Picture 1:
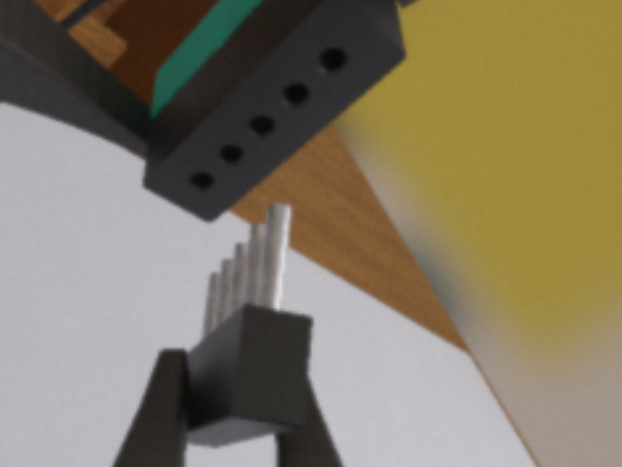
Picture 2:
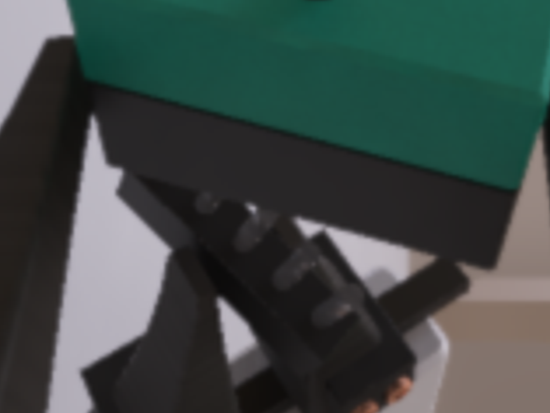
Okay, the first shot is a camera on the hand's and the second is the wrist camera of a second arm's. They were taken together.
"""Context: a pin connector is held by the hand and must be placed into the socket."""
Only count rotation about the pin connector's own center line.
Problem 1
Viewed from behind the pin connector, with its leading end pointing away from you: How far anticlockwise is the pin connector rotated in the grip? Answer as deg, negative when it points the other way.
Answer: -17
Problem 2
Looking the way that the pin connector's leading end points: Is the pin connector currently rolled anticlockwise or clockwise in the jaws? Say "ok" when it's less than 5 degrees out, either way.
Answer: clockwise
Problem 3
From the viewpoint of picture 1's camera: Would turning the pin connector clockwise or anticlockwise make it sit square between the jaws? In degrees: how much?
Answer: anticlockwise, 17 degrees
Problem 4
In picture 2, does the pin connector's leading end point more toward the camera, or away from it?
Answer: toward
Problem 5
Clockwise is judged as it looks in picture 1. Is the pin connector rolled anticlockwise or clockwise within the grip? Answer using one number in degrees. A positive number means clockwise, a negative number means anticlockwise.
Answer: 17
